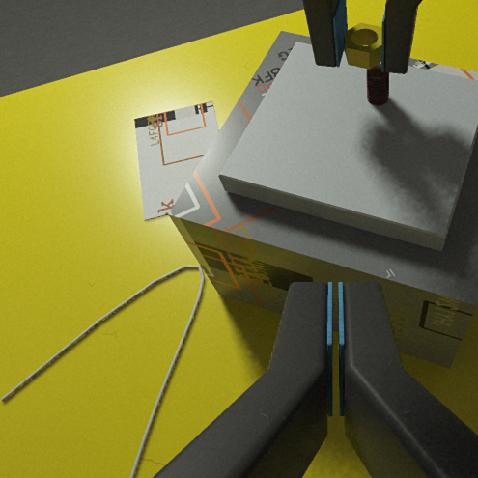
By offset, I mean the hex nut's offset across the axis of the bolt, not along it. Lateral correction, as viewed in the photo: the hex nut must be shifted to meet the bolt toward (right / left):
Right

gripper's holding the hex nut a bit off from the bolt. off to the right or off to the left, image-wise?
to the left

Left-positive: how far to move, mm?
-5.2 mm

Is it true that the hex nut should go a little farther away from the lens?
No

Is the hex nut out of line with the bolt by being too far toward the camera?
No

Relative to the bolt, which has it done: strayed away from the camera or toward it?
away
